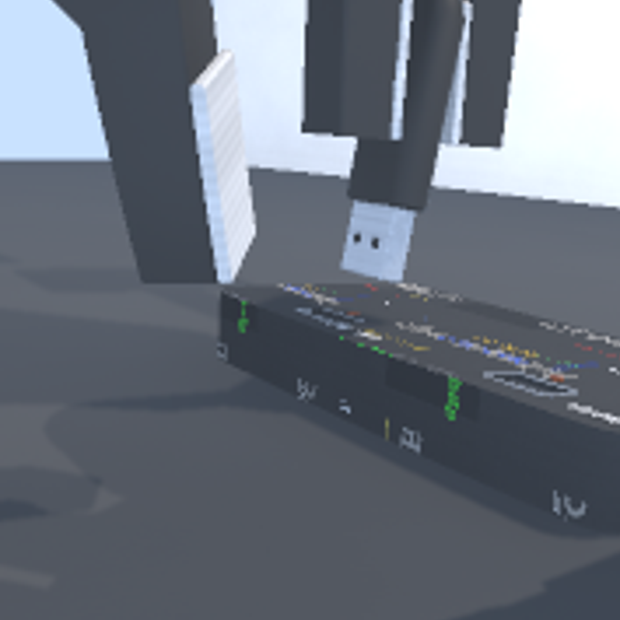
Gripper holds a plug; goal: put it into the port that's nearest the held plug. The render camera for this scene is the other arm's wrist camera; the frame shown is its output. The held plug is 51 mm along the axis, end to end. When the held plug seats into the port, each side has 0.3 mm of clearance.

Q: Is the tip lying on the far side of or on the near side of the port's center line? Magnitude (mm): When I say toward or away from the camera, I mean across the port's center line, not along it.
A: Hard to tell from this view: probably between 17.0 mm to the near side and 2.0 mm to the near side. A closer look or another angle would help.
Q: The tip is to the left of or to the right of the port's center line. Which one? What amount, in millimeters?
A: Right, 6.7 mm
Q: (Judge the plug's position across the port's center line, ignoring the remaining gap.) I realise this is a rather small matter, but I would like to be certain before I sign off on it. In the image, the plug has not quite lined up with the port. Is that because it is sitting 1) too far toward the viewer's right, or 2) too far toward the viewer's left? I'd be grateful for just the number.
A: 1
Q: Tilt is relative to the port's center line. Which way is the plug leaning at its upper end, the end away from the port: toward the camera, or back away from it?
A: Back away from it
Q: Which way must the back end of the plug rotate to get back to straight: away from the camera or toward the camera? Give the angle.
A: Toward the camera, 5°
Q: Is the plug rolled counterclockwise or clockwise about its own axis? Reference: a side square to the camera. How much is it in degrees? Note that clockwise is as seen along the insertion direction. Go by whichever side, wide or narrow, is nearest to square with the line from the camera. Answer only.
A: Counterclockwise, 36°
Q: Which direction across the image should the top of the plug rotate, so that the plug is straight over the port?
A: Left
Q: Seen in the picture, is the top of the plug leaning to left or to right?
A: right
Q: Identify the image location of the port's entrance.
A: (328, 315)
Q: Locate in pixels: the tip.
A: (370, 275)
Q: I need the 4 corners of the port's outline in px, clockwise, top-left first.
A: (298, 309), (322, 308), (360, 321), (335, 322)
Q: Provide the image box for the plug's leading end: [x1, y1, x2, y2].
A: [339, 268, 401, 283]
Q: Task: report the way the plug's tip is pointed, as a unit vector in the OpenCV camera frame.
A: [-0.20, 0.98, -0.01]
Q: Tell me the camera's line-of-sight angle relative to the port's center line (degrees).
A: 80°
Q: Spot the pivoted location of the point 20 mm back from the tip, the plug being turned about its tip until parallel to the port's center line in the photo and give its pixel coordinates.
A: (379, 156)
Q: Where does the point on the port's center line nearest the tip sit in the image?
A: (332, 264)
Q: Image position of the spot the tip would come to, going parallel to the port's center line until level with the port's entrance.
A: (366, 330)
